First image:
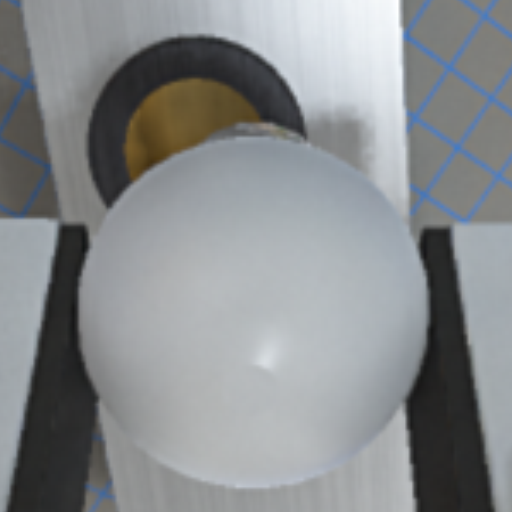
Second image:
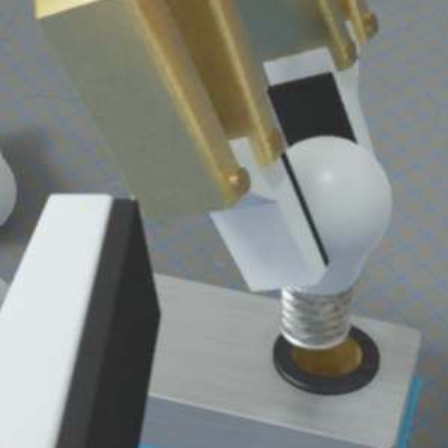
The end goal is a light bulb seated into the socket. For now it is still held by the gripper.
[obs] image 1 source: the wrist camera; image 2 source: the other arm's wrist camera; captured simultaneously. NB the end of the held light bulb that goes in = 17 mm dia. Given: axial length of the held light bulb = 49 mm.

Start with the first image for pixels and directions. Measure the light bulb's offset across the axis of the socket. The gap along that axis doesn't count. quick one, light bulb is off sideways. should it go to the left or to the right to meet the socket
to the left
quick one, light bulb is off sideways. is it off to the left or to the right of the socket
to the right
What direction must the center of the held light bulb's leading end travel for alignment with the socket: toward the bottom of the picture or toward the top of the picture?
up
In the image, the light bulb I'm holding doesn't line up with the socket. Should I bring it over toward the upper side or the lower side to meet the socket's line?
upper
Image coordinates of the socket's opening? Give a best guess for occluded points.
(196, 152)
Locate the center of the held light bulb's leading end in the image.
(253, 195)
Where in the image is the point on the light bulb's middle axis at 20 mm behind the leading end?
(252, 253)
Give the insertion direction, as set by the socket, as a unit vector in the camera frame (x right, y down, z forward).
[0.05, -0.43, 0.90]
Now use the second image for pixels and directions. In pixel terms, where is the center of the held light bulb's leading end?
(314, 327)
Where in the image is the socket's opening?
(326, 352)
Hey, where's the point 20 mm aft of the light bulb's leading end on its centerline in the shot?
(320, 260)
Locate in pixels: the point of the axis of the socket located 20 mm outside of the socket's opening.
(333, 290)
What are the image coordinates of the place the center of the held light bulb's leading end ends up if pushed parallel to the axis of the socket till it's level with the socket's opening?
(310, 368)
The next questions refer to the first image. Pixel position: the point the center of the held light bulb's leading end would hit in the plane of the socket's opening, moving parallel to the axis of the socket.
(254, 165)
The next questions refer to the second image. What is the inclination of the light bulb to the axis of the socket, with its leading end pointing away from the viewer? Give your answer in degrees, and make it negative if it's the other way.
0
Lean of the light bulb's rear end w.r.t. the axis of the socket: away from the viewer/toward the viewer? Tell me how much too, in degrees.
0°
